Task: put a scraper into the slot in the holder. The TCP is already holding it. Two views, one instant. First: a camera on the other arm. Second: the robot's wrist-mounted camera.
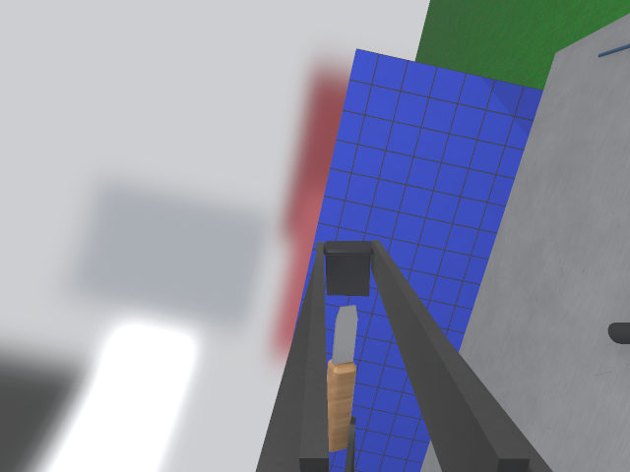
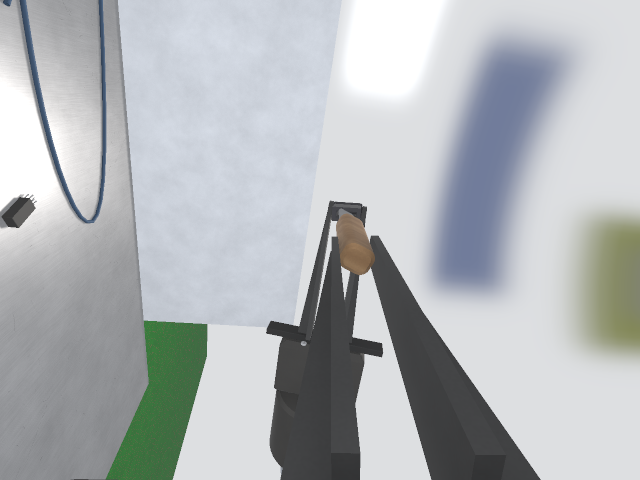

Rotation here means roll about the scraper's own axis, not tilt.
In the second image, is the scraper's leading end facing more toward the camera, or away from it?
away
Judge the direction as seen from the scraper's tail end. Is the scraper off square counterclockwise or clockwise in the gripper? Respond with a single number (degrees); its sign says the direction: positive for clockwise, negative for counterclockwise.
30
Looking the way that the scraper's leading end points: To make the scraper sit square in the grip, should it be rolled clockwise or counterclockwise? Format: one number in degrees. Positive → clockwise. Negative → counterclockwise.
-30
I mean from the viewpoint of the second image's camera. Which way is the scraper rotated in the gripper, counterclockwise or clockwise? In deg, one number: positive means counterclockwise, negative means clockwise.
-30
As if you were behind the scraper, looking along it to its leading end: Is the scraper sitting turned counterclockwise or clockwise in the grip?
clockwise
